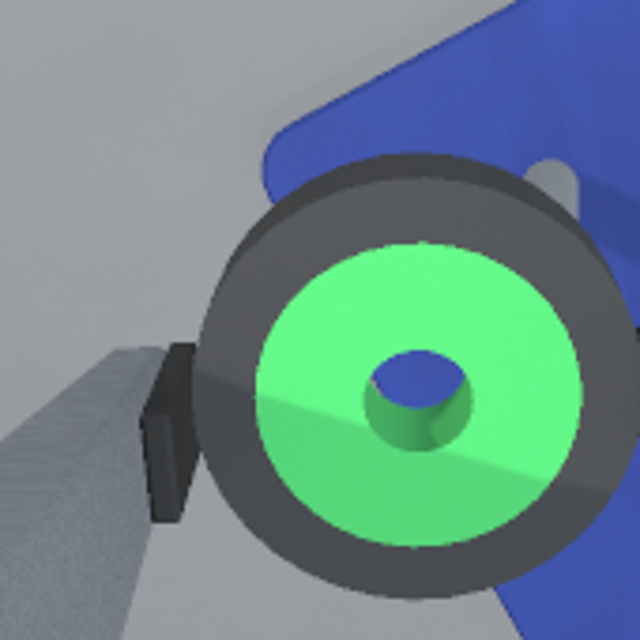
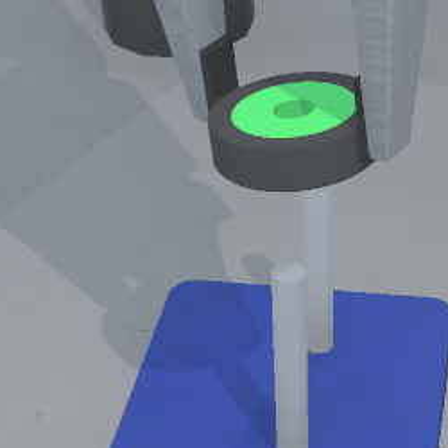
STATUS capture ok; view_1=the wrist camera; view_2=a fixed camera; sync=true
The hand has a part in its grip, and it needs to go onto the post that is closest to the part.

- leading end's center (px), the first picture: [416, 360]
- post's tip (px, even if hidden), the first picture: [540, 314]
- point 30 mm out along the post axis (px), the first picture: [534, 405]
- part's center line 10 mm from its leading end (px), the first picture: [418, 400]
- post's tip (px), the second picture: [288, 272]
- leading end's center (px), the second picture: [298, 152]
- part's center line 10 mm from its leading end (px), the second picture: [294, 110]
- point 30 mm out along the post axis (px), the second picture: [286, 169]
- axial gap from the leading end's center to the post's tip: 43 mm
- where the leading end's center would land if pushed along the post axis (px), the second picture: [300, 304]
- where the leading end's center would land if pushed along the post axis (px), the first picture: [451, 238]

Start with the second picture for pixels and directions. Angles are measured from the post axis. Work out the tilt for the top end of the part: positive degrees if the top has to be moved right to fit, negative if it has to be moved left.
+4.9°

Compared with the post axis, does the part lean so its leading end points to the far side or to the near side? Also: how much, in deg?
near side, 4.1°

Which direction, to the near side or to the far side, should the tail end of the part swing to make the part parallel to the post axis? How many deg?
near side, 4.1°

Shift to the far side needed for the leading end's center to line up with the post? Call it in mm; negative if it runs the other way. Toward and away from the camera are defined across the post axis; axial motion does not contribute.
14
